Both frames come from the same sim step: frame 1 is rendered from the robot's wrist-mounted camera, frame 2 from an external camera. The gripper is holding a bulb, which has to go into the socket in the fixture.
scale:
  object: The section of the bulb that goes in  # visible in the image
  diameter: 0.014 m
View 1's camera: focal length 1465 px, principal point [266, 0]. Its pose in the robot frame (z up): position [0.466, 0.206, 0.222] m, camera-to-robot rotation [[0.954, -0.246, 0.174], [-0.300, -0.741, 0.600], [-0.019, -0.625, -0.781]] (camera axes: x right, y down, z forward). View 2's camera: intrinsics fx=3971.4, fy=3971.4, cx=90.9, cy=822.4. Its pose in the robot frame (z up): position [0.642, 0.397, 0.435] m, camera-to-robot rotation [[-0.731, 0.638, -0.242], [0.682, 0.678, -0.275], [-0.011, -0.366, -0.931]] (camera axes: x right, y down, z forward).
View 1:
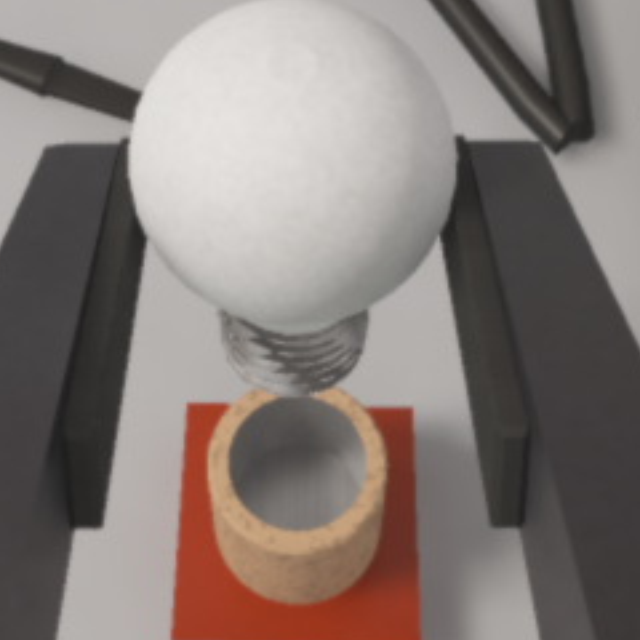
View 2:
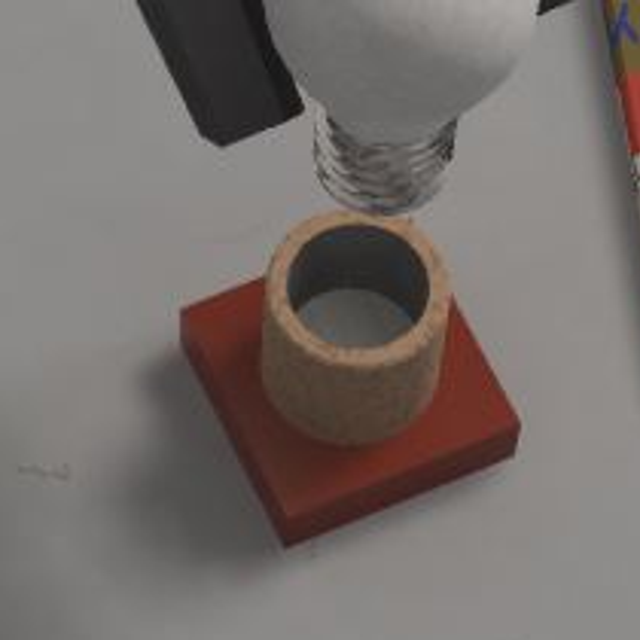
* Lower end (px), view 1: [294, 331]
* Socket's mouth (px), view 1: [297, 461]
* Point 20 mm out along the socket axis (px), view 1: [296, 383]
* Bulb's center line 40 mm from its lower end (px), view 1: [291, 83]
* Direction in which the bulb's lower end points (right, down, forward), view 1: [0.02, 0.62, 0.78]
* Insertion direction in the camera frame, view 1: [0.02, 0.62, 0.78]
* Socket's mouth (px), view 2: [358, 286]
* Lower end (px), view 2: [381, 158]
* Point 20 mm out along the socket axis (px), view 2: [368, 188]
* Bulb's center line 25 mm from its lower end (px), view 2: [397, 17]
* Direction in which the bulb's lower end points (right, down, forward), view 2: [0.01, 0.37, 0.93]
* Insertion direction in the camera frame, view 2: [0.01, 0.37, 0.93]
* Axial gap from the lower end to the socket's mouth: 28.0 mm
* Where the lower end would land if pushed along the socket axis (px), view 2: [366, 297]
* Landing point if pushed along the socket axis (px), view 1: [295, 446]
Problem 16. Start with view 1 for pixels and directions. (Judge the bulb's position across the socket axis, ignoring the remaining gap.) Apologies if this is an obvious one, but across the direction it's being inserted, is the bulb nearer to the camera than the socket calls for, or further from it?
further
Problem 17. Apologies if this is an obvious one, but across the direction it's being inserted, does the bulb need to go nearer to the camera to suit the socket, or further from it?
nearer
